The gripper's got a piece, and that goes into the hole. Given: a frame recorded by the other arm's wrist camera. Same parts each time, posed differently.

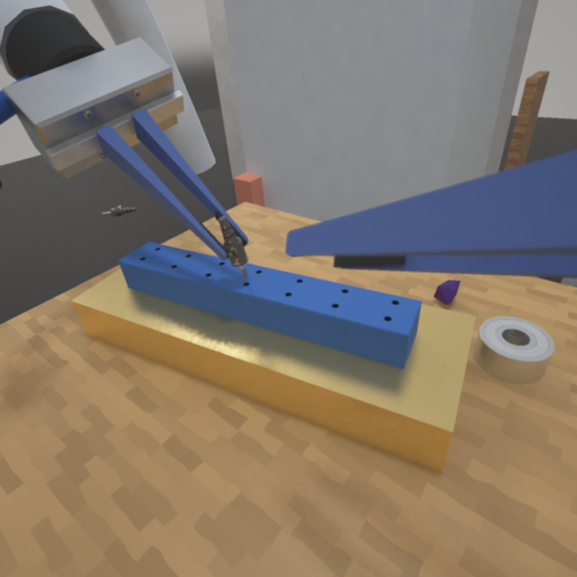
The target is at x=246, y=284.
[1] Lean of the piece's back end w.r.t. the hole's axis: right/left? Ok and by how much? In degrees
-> Left, 11°

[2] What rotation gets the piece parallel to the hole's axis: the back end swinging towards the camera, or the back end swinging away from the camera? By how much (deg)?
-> Away, 3°
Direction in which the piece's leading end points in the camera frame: [0.26, 0.75, 0.61]

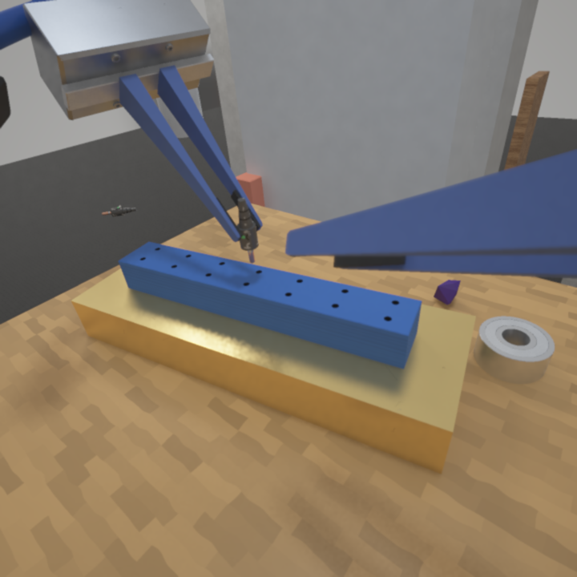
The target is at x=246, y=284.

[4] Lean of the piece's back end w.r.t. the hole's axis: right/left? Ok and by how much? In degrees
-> Left, 1°

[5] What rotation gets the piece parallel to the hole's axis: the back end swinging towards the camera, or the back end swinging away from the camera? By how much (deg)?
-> Away, 5°
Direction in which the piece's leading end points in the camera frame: [0.09, 0.76, 0.64]

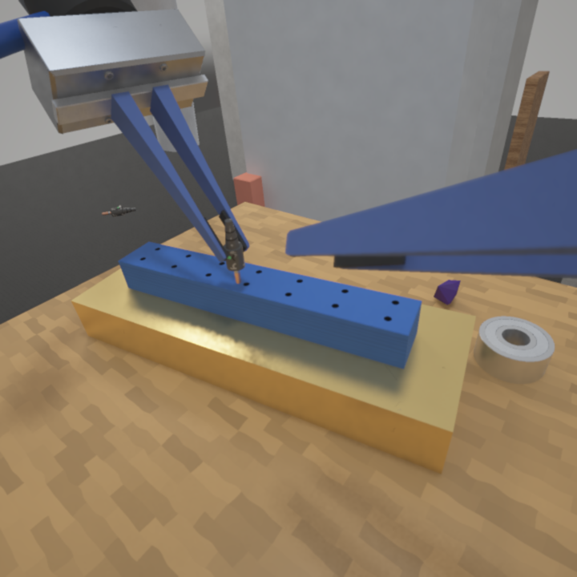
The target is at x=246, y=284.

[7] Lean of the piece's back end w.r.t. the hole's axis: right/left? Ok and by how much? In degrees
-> Right, 1°

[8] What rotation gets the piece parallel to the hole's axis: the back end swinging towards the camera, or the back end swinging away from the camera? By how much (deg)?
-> Away, 3°
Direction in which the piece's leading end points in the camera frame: [0.06, 0.79, 0.61]

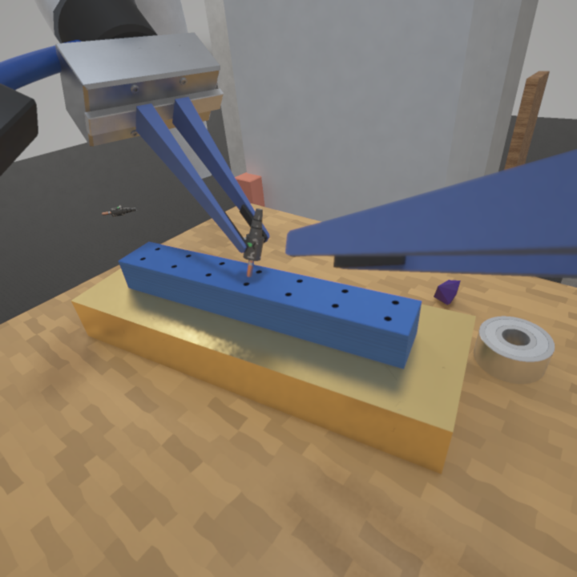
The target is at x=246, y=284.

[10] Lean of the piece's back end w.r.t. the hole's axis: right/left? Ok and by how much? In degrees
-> Right, 17°

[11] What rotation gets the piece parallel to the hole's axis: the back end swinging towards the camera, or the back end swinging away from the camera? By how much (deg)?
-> Towards, 11°
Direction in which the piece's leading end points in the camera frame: [-0.18, 0.92, 0.36]

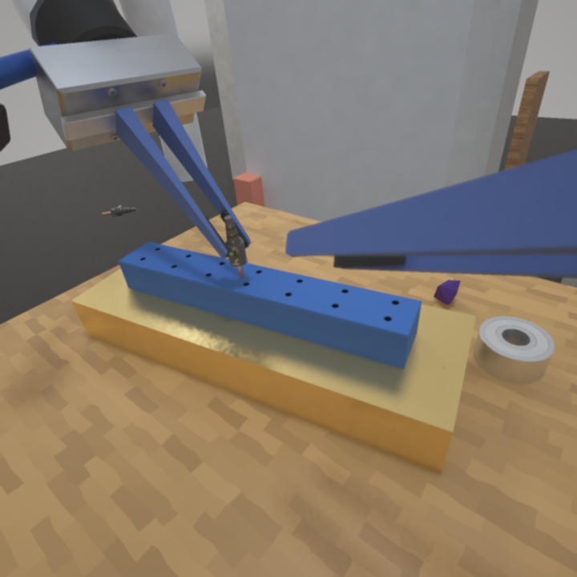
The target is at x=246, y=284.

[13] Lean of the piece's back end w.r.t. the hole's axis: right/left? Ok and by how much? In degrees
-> Left, 3°

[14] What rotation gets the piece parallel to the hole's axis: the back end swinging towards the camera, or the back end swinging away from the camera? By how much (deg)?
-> Away, 4°
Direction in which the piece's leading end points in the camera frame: [0.12, 0.77, 0.63]
